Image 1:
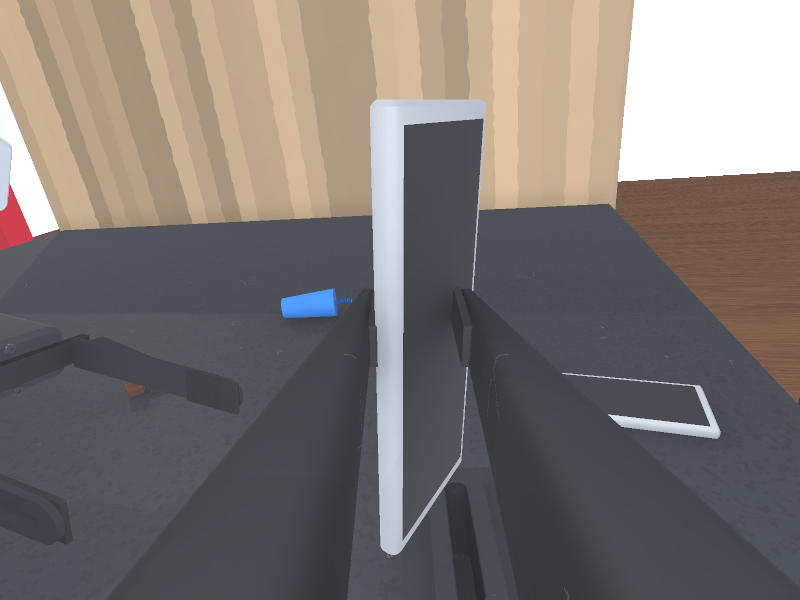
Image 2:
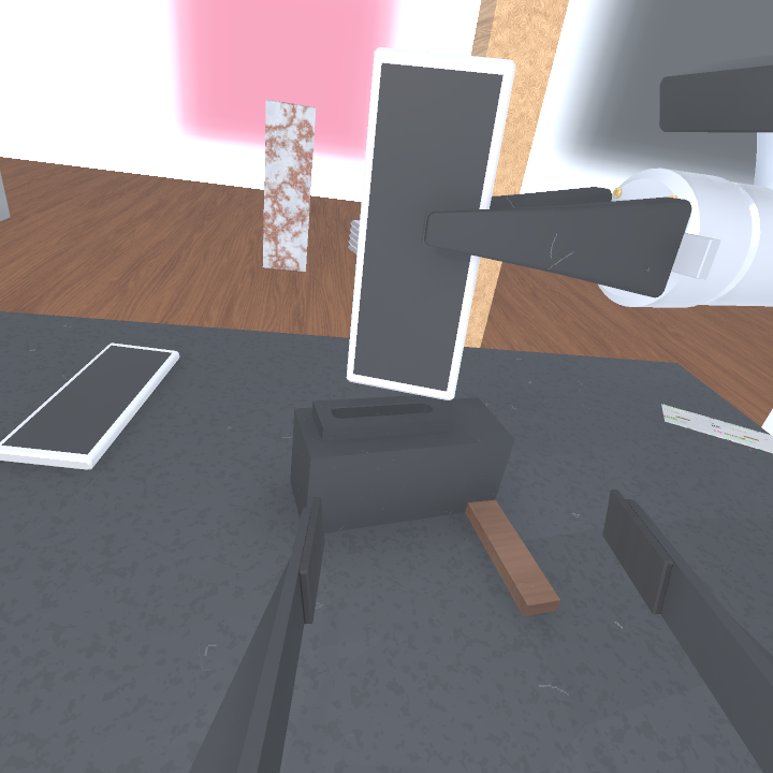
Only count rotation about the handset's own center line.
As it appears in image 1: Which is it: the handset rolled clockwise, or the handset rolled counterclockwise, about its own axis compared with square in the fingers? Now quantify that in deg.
clockwise, 31°

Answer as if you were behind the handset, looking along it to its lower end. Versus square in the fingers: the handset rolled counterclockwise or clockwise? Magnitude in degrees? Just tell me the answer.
clockwise, 31°

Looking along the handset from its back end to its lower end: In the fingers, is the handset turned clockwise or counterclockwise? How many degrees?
clockwise, 31°
